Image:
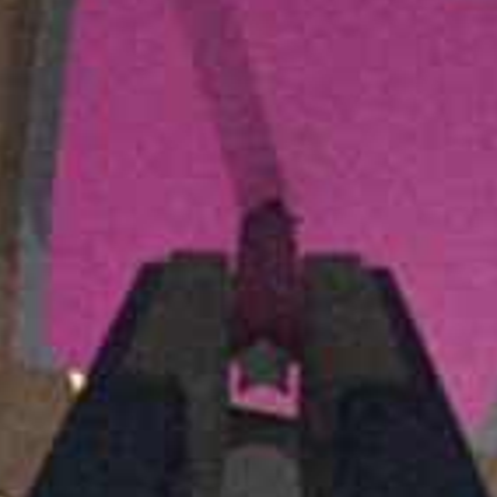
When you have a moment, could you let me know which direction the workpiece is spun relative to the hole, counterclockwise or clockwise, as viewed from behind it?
Counterclockwise

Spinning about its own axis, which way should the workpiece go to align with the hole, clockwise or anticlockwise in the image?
It should go clockwise.

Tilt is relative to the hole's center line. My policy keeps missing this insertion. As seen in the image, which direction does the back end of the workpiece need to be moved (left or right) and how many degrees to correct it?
Left, 3 degrees

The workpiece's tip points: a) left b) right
a

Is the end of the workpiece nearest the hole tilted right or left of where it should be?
left

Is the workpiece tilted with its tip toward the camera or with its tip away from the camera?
It's tilted 3° with its tip away from the camera.

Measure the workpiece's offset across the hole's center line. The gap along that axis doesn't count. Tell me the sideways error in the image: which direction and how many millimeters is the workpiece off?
Left, 1.4 mm
